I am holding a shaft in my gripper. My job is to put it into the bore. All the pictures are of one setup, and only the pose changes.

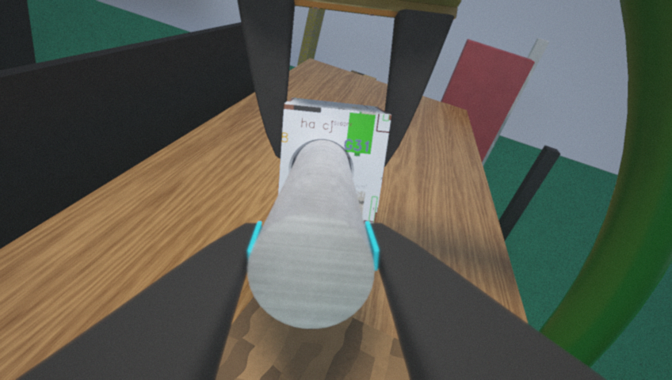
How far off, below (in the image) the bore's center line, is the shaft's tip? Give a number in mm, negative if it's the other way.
-2.8

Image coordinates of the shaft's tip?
(322,166)

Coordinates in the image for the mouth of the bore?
(321,171)

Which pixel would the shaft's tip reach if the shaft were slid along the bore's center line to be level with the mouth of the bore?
(322,166)

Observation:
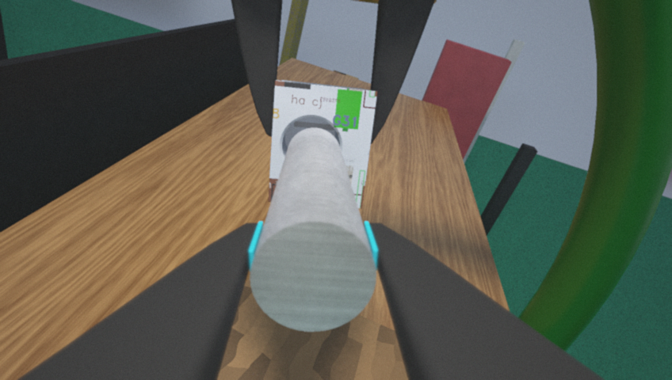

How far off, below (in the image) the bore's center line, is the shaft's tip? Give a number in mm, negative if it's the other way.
1.8

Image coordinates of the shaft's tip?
(314,154)

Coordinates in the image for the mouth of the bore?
(311,146)

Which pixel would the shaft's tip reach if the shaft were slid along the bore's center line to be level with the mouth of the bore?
(313,149)
